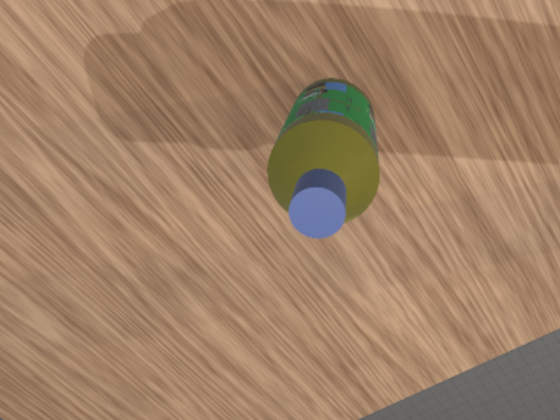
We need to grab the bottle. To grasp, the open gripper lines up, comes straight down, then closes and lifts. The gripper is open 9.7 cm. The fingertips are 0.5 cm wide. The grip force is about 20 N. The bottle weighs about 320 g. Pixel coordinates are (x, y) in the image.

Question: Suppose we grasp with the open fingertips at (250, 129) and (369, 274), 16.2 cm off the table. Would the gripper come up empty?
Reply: No
